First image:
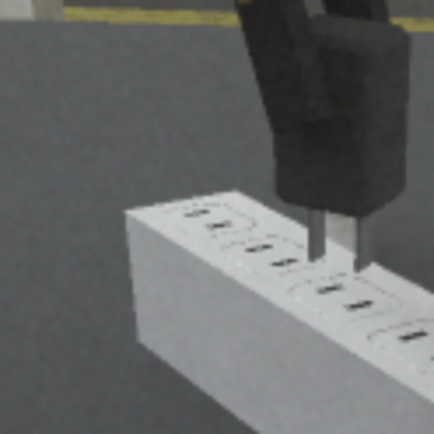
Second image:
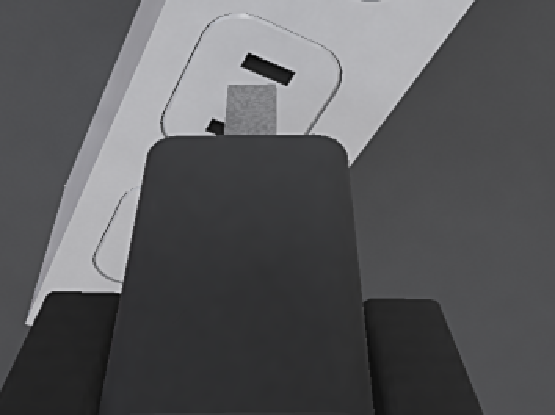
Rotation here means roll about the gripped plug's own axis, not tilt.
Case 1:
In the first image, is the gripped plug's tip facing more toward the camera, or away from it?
away
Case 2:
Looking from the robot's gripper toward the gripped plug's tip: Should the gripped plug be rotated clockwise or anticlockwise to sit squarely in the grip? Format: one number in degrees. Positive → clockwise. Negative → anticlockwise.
4
